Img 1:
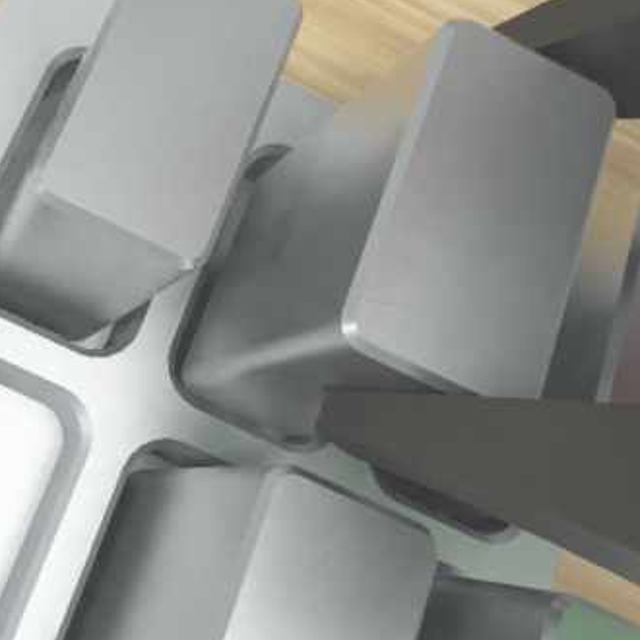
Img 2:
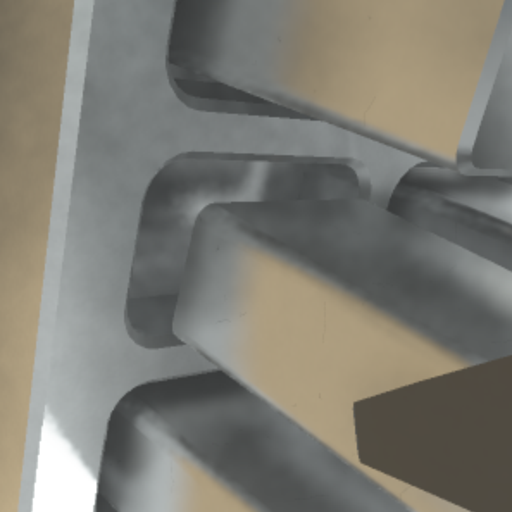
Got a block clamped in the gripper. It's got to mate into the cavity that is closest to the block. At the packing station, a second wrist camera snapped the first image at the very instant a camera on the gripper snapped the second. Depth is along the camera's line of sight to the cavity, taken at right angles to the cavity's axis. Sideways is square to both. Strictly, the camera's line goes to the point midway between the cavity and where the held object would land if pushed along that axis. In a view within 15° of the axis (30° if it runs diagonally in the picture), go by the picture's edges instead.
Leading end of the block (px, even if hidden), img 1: (279, 300)
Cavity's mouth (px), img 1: (290, 292)
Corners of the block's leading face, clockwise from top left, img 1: (263, 175), (368, 226), (295, 433), (182, 381)
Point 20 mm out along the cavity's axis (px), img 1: (352, 265)
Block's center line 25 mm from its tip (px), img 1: (349, 269)
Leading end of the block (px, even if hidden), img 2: (272, 262)
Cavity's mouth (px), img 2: (257, 250)
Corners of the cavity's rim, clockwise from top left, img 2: (157, 160), (373, 167), (331, 316), (126, 344)
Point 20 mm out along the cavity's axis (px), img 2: (351, 303)
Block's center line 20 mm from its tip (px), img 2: (368, 320)
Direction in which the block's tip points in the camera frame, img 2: [-0.65, -0.49, 0.58]
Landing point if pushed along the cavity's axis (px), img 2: (267, 260)
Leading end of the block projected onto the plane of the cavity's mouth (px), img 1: (275, 302)
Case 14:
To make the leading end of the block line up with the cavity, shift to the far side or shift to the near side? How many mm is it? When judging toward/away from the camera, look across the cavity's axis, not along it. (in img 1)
3 mm to the far side
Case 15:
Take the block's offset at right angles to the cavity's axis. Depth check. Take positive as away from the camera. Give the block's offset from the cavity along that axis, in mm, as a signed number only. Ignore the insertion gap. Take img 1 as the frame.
-3
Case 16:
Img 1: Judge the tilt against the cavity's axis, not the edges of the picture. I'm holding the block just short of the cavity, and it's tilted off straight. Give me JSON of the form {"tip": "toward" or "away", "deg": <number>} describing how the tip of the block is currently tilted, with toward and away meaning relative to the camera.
{"tip": "away", "deg": 3}
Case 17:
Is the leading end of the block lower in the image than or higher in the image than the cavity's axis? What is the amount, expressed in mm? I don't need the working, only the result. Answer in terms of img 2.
1 mm lower
